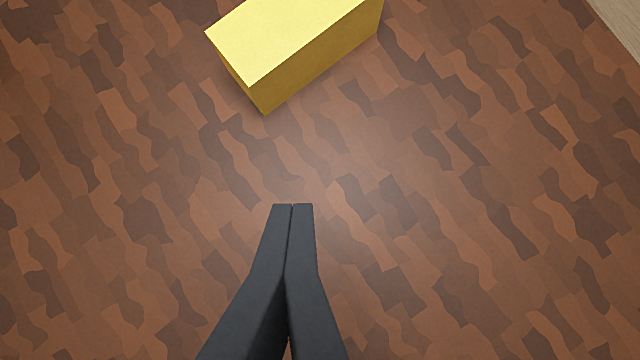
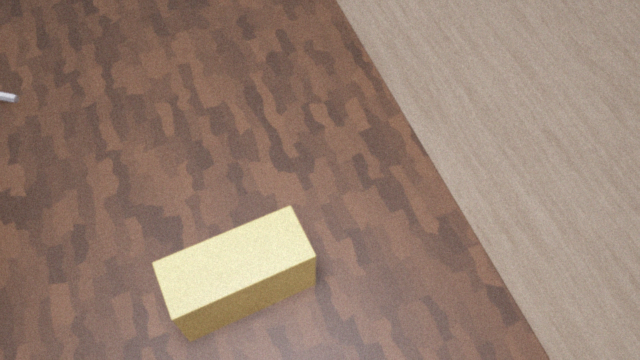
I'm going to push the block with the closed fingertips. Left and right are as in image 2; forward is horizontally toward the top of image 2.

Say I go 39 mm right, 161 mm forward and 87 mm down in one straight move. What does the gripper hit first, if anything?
Nothing
